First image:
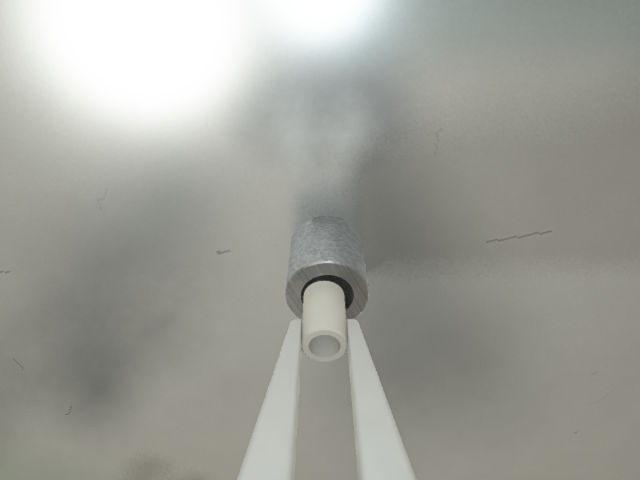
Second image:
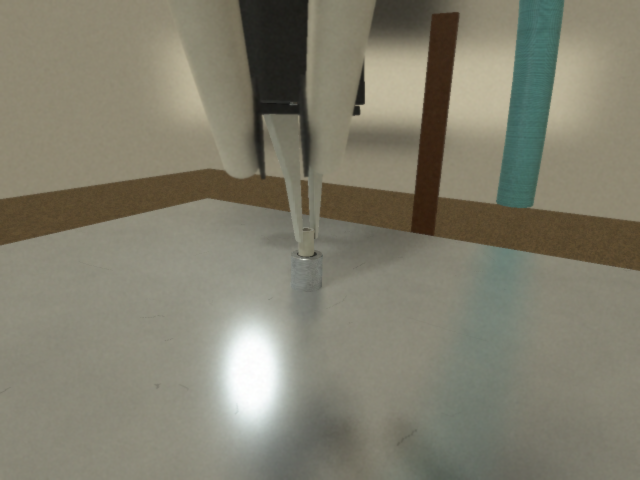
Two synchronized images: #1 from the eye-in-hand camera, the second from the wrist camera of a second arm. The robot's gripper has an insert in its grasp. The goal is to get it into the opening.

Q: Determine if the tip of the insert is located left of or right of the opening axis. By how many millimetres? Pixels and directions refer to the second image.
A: left, 1 mm
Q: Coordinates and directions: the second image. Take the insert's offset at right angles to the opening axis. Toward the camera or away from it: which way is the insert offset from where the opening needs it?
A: Toward
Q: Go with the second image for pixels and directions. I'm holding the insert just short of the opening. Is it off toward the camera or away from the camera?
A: It's off toward the camera.
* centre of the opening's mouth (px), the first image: (327, 296)
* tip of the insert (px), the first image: (323, 296)
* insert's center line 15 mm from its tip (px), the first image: (324, 339)
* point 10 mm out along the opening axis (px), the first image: (327, 323)
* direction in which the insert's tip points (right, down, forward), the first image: [0.00, -0.53, 0.85]
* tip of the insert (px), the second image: (306, 253)
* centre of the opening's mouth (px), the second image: (306, 253)
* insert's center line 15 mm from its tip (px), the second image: (306, 232)
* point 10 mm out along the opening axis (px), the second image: (307, 239)
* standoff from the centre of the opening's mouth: 0 mm
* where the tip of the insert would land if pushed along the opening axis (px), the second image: (305, 254)
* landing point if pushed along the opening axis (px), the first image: (323, 296)
